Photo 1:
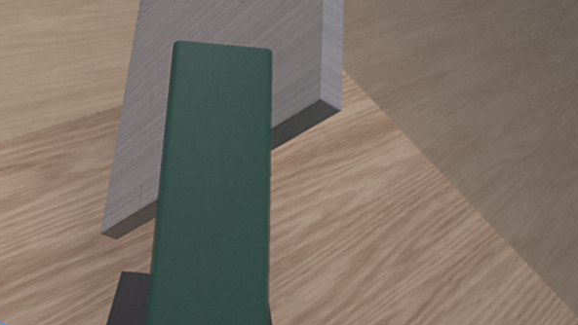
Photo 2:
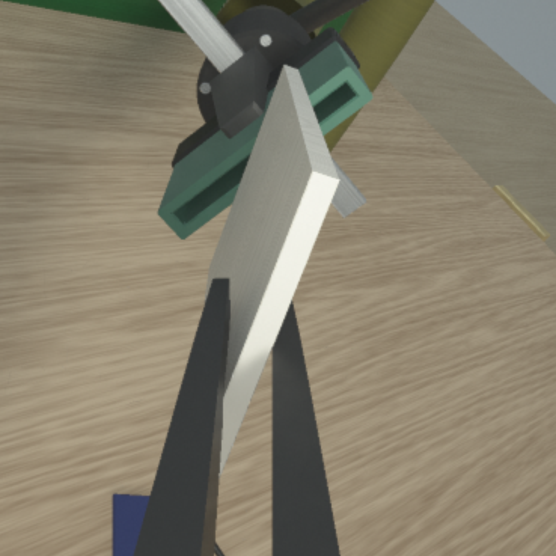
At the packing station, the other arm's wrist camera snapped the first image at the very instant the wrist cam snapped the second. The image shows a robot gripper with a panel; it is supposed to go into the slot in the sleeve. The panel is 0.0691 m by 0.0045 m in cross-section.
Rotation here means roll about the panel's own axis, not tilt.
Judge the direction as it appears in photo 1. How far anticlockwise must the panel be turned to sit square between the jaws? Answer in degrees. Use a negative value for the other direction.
-20
